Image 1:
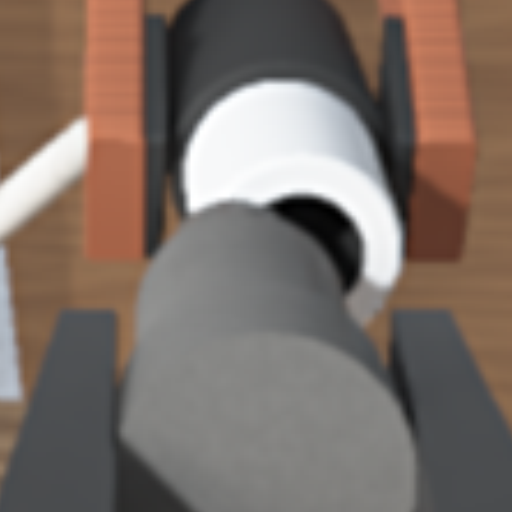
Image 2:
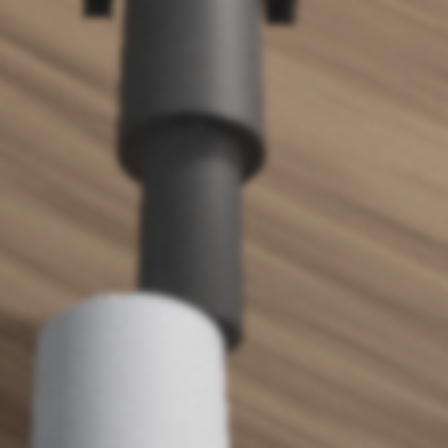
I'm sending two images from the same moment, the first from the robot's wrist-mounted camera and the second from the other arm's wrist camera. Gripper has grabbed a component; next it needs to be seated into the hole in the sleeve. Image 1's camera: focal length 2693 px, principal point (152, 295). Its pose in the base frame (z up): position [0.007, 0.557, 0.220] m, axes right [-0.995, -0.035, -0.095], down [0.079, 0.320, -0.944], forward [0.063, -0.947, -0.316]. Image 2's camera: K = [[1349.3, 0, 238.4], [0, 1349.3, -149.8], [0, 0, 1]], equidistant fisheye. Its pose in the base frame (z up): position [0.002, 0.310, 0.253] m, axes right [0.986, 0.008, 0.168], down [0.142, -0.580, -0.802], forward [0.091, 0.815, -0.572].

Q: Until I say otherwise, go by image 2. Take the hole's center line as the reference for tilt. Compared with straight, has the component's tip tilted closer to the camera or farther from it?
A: Farther from the camera.
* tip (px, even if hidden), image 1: (232, 257)
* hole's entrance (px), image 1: (299, 255)
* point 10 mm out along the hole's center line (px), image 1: (311, 303)
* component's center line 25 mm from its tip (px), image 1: (243, 338)
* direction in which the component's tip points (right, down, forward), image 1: [0.00, -0.22, 0.98]
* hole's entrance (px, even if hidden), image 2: (129, 346)
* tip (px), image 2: (190, 338)
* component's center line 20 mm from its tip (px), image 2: (191, 142)
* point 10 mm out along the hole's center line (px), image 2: (129, 252)
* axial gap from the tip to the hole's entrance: 1 mm
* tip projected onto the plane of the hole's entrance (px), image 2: (190, 345)
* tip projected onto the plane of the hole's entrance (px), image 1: (231, 254)
